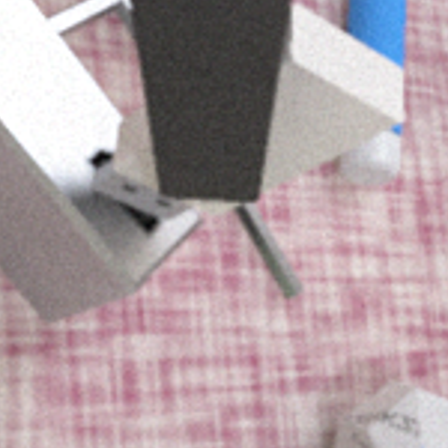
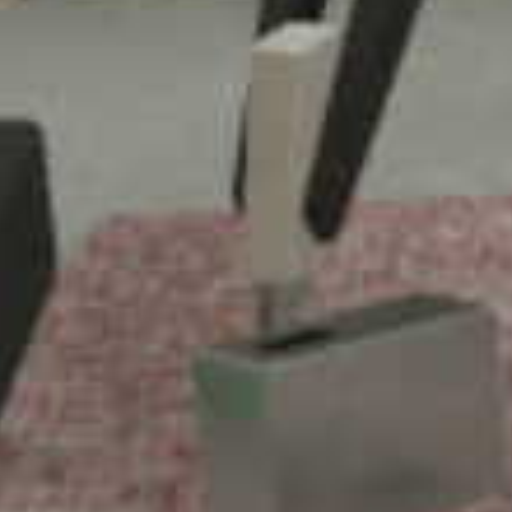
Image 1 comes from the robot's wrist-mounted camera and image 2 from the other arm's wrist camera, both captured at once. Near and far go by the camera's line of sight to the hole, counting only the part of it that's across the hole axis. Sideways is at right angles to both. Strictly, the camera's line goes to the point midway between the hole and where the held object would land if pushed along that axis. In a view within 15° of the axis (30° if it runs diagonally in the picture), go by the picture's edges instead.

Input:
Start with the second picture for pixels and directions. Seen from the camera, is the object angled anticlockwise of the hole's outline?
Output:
Yes
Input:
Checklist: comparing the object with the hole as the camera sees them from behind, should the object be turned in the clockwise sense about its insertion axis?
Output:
Yes
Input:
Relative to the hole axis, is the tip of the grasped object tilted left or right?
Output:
Left
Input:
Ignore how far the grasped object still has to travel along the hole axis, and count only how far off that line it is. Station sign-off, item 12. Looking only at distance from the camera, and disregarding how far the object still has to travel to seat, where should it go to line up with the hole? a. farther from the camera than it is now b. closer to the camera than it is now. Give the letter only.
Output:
b
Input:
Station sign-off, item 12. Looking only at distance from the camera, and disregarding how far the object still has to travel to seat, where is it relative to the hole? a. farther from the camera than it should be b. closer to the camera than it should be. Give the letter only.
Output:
a
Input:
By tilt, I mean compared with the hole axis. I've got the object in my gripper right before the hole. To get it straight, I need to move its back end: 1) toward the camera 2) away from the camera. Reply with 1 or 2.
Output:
2
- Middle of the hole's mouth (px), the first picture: (127, 188)
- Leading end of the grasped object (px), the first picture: (131, 192)
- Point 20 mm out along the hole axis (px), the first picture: (198, 152)
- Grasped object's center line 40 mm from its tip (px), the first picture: (323, 80)
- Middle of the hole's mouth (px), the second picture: (296, 341)
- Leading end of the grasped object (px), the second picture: (285, 317)
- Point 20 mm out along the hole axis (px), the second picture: (287, 213)
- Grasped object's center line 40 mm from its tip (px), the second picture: (294, 66)
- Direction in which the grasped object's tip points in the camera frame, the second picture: [-0.07, 0.95, 0.30]
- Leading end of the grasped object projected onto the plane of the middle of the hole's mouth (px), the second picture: (286, 339)
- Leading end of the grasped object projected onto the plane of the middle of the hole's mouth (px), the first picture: (120, 197)
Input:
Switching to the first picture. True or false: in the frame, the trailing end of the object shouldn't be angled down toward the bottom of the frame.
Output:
False
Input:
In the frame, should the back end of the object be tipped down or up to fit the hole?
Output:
down
